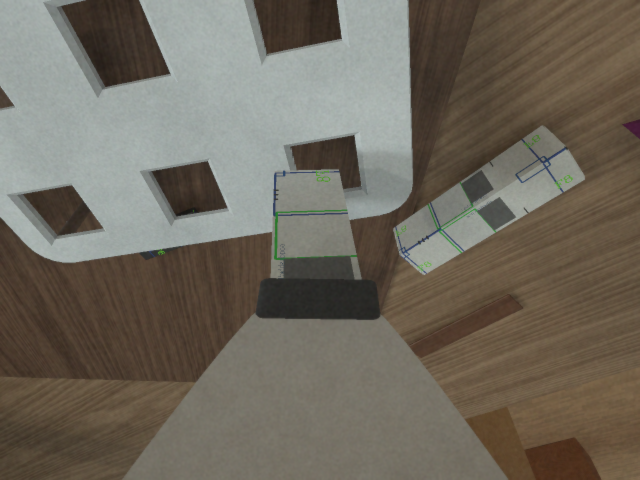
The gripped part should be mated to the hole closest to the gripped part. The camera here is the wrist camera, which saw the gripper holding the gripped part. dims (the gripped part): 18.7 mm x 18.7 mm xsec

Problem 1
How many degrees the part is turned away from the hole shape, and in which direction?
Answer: 11° clockwise
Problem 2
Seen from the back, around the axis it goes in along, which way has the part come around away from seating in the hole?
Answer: Clockwise
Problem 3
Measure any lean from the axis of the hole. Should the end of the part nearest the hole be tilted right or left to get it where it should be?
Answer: right
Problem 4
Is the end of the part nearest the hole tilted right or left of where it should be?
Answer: left
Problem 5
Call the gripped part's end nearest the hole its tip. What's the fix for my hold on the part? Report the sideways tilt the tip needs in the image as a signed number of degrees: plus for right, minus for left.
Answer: 3°
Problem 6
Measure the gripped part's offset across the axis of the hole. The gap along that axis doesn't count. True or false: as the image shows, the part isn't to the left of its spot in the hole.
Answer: False
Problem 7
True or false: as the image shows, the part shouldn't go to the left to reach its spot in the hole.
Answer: True
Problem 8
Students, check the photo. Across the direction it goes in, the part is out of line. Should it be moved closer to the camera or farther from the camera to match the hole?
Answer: Closer
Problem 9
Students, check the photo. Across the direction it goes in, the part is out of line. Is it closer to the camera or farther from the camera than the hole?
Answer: Farther
